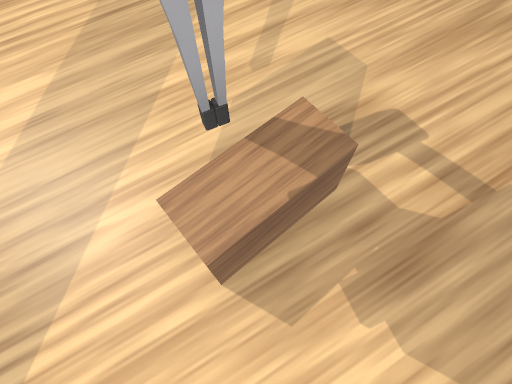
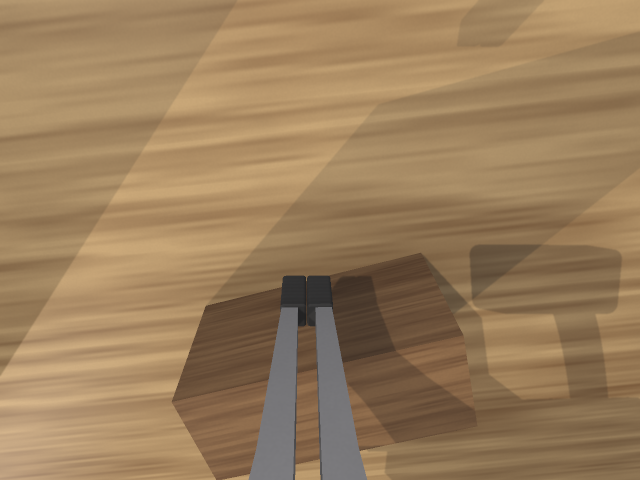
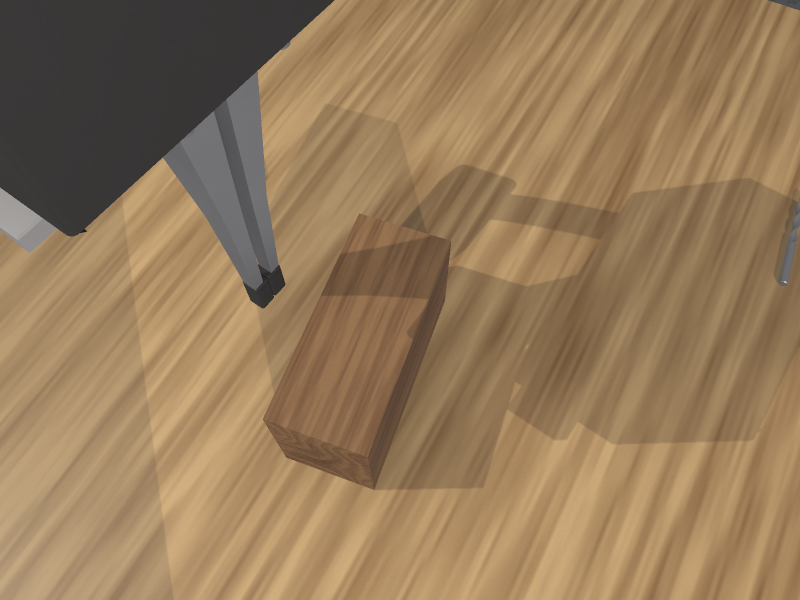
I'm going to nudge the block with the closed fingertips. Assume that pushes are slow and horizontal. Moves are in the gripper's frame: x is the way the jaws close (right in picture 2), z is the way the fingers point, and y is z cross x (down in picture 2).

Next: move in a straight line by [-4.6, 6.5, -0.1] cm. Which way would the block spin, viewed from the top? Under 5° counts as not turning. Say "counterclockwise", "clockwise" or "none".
counterclockwise
